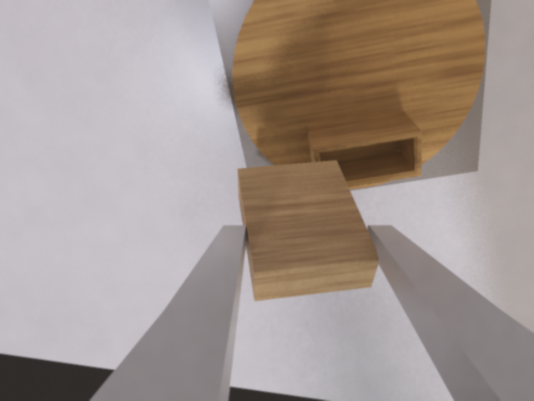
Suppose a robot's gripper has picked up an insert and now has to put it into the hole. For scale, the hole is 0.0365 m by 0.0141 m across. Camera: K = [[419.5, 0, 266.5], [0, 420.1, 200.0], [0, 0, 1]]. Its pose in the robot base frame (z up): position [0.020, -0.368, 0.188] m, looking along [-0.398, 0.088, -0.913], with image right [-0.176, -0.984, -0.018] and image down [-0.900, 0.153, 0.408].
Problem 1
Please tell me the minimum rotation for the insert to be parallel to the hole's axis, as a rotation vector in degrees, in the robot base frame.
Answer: [-6, 15, -1]
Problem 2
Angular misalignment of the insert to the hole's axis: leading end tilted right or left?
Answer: Left
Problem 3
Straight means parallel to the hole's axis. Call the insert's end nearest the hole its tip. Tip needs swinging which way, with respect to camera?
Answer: Away from the camera.
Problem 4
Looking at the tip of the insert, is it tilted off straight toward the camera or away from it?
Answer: Toward
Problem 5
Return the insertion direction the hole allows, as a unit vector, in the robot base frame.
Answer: [0.10, 0.00, -0.99]
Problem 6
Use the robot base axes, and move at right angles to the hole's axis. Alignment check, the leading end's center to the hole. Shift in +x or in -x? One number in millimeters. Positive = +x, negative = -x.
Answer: -4.7
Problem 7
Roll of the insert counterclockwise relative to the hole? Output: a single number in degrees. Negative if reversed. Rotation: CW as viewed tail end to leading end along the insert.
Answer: -10
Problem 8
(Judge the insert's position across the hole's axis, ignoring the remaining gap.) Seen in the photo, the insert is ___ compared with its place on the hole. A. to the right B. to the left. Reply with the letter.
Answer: B
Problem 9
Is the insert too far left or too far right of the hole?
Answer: left
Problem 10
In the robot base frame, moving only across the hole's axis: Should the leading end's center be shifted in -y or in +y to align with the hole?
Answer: -y
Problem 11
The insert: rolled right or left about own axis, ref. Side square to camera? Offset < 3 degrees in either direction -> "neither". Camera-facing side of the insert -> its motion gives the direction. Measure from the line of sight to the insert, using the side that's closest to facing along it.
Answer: Right
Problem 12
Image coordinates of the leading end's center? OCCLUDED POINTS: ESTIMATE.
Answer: (286,179)
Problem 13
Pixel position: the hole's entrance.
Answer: (367,163)
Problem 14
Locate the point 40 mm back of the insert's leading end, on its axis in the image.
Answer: (311,264)
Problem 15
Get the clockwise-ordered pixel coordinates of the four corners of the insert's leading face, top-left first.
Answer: (237,168), (336,160), (331,188), (238,197)
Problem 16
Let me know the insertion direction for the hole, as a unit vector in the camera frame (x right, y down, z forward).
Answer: [0.00, -0.50, 0.87]
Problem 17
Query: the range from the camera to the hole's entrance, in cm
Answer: 17.0 cm
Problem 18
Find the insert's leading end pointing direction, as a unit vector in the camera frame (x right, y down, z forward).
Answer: [-0.15, -0.68, 0.72]
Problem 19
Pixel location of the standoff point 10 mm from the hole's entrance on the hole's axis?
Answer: (373,174)
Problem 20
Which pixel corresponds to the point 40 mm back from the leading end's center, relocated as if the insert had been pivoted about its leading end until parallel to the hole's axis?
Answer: (292,242)
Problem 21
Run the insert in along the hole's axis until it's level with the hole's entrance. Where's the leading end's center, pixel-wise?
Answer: (285,165)
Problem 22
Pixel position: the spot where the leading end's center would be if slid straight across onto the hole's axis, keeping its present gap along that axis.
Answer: (374,176)
